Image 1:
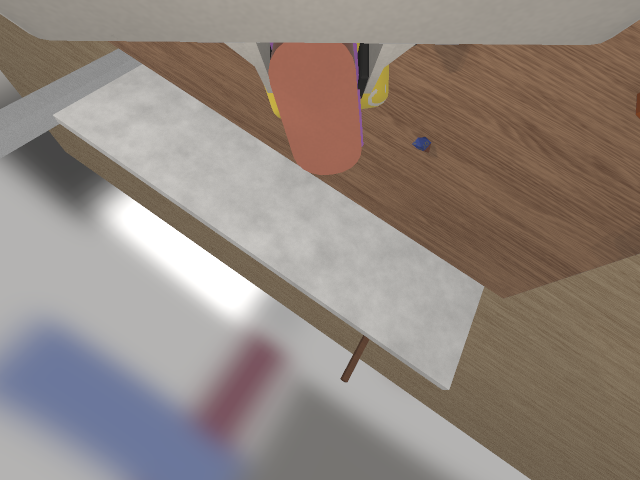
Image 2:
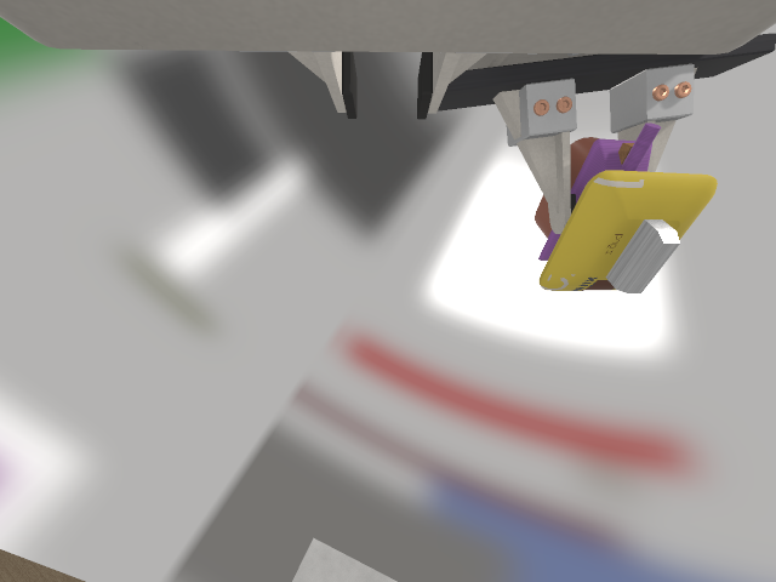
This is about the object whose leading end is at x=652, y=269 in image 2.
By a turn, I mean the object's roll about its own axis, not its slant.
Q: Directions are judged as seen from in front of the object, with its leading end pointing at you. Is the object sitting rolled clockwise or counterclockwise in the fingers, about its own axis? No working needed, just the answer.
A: Clockwise
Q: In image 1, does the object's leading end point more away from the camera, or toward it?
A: Away
